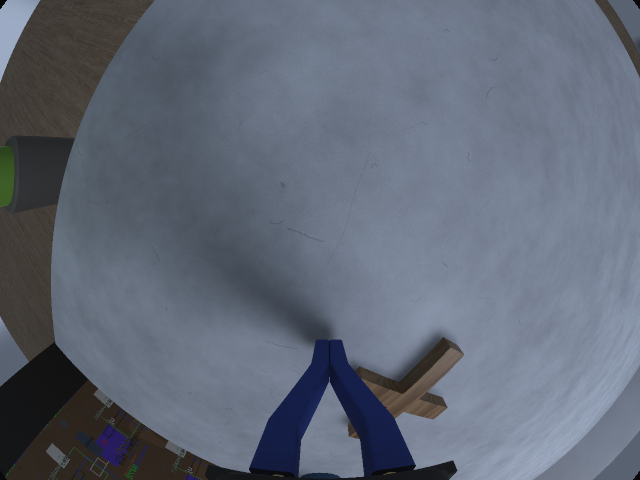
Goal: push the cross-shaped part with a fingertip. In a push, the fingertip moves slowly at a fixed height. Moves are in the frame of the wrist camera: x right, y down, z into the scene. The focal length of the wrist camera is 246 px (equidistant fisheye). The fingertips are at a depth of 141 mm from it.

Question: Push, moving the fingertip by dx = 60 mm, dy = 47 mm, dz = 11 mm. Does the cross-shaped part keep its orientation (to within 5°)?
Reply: Yes

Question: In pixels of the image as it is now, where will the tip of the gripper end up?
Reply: [407, 393]

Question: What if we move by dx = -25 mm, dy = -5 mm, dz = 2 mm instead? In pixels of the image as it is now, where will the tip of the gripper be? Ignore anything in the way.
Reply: [288, 341]

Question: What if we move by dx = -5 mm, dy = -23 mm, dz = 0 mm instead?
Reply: [319, 316]
